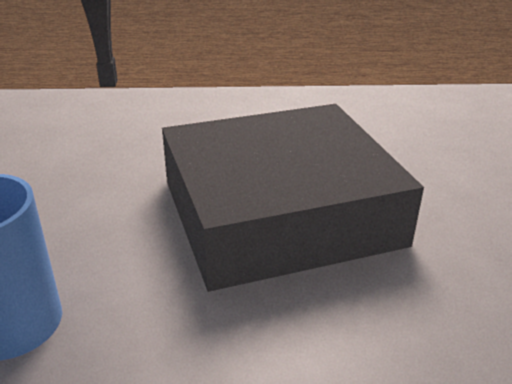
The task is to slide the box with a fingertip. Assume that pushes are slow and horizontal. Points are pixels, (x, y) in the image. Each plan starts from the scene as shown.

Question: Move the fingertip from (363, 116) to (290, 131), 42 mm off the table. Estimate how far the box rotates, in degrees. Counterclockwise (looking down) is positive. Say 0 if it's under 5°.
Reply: 17

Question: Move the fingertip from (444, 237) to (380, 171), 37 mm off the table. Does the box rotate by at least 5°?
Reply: Yes

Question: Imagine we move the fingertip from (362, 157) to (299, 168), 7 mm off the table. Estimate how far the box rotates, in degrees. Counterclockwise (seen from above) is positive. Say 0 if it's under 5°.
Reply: 15

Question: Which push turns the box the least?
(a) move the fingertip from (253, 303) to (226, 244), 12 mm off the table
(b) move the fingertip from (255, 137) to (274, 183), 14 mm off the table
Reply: (b)

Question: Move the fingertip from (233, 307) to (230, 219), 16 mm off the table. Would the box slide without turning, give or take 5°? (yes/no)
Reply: no

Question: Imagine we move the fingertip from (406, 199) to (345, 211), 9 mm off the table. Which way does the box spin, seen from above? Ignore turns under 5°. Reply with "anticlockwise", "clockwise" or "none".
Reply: clockwise

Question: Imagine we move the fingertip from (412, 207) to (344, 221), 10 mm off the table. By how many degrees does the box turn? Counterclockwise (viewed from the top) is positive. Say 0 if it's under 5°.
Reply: -15

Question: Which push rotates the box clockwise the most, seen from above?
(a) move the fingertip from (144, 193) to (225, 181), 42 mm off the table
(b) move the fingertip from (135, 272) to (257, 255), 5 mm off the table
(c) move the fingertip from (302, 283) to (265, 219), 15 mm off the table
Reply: (c)
